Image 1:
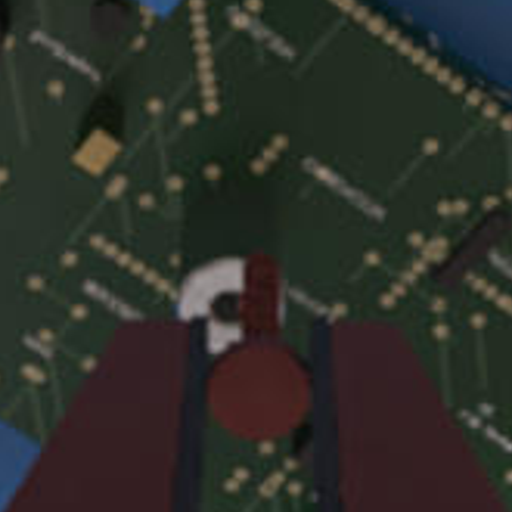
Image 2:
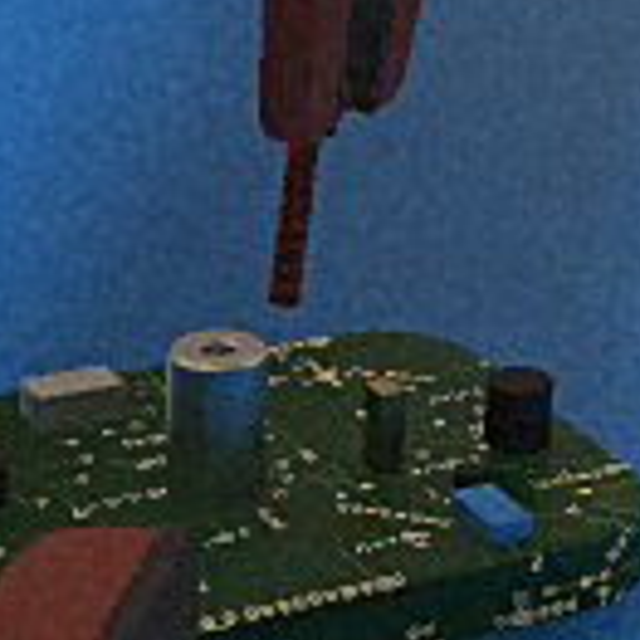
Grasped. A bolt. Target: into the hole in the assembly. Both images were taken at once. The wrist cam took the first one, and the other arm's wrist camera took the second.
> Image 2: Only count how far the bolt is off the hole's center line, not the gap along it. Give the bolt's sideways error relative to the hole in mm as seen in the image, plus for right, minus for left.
+5.9 mm
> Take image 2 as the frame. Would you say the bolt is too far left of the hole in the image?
No
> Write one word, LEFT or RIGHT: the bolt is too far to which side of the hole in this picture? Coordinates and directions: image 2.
RIGHT
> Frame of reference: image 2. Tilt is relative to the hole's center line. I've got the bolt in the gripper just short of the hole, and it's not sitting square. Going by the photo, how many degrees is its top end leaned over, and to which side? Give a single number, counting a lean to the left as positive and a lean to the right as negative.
-5.4°
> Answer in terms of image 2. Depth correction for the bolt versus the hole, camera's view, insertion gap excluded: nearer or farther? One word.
farther
